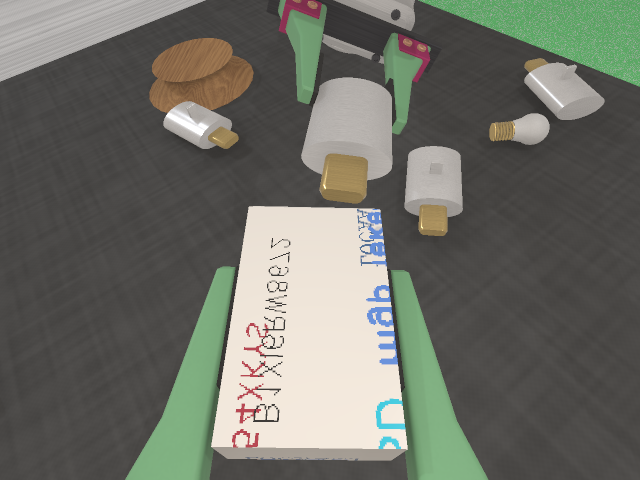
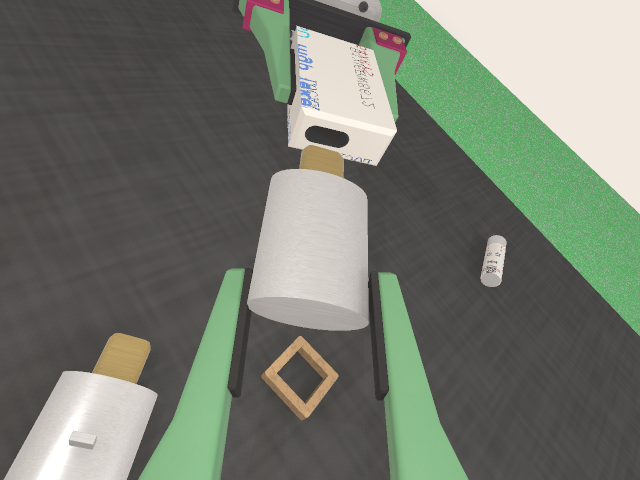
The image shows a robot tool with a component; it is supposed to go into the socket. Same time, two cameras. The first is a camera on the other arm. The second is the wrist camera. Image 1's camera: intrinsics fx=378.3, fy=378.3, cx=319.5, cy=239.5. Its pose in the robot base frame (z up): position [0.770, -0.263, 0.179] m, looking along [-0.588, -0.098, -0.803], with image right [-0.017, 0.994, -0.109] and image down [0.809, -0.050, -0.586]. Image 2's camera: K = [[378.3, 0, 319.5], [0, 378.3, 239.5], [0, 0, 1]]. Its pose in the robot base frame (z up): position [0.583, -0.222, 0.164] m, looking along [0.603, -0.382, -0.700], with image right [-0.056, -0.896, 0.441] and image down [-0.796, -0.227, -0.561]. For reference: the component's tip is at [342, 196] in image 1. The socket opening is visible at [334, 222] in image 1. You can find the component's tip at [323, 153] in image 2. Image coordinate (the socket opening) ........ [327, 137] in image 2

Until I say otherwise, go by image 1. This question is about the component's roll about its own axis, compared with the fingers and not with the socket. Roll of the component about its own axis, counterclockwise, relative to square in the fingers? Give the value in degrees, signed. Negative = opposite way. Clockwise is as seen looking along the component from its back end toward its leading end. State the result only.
-15

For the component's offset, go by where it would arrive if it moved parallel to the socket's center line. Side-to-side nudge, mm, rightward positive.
-2.6 mm

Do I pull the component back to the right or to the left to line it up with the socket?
left

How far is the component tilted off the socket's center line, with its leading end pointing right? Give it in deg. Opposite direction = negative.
-6

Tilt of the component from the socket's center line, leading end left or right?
left

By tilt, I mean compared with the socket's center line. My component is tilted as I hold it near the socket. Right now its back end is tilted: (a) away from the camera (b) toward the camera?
a

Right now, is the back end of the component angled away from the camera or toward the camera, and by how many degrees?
Away from the camera, 4 degrees
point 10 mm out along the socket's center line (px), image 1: [334, 198]
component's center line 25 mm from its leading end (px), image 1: [348, 149]
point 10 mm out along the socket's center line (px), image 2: [329, 155]
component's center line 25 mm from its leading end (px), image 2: [318, 208]
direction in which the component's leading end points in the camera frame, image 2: [0.06, -0.81, 0.58]
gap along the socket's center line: 10.6 mm
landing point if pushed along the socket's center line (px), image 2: [321, 134]
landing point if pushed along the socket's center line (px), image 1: [343, 221]
